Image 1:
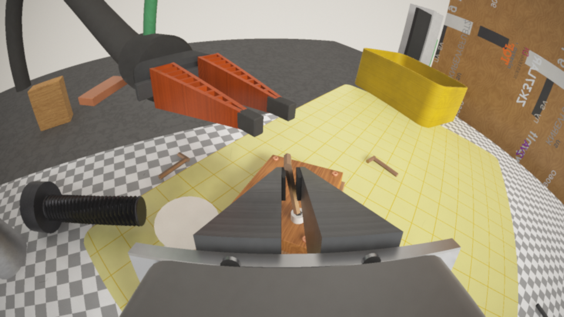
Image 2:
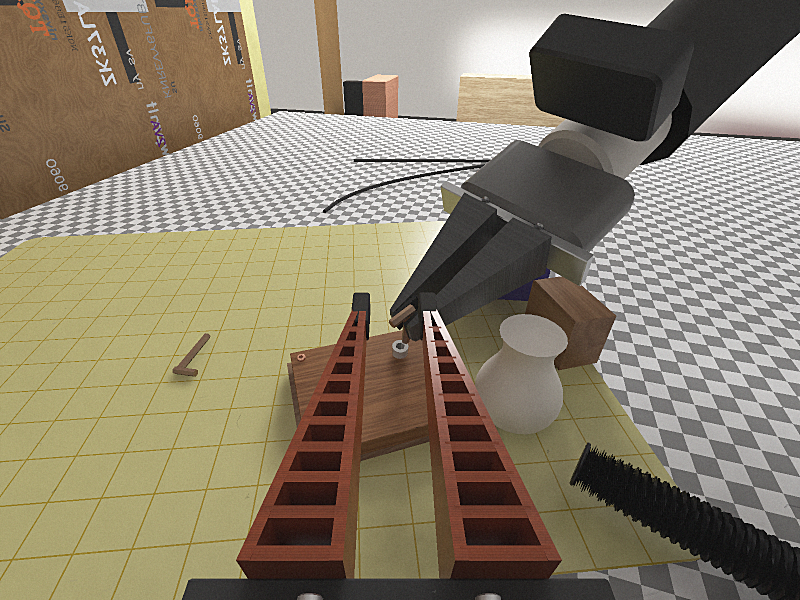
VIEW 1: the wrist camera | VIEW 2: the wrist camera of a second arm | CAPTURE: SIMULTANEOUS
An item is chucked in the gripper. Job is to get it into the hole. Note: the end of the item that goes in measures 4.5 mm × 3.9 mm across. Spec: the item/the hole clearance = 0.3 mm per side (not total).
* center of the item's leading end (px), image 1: [297, 212]
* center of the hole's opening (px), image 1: [298, 212]
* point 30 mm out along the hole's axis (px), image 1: [300, 174]
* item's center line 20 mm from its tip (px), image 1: [291, 184]
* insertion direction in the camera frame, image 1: [0.00, 0.82, 0.57]
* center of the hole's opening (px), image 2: [400, 346]
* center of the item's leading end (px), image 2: [405, 340]
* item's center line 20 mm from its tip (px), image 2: [407, 322]
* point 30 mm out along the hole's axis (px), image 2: [403, 306]
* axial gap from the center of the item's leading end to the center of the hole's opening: 3.3 mm
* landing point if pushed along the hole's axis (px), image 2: [405, 344]
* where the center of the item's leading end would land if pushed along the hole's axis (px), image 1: [296, 216]
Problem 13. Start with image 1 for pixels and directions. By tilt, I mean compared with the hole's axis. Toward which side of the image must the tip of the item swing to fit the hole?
Left
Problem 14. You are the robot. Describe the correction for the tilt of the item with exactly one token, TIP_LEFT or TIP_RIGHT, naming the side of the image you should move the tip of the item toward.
TIP_LEFT
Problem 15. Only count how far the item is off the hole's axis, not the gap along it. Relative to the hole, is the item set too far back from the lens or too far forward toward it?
Too far forward toward the lens, 2.7 mm.
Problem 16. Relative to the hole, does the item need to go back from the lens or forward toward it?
Back from the lens, 2.7 mm.
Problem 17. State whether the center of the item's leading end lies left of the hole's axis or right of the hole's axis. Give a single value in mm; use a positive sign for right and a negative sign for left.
-0.8
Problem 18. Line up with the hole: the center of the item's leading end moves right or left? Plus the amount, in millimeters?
right, 0.8 mm
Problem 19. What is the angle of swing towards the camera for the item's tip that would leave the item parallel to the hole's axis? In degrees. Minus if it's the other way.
-9
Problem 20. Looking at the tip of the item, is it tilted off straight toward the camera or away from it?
Toward
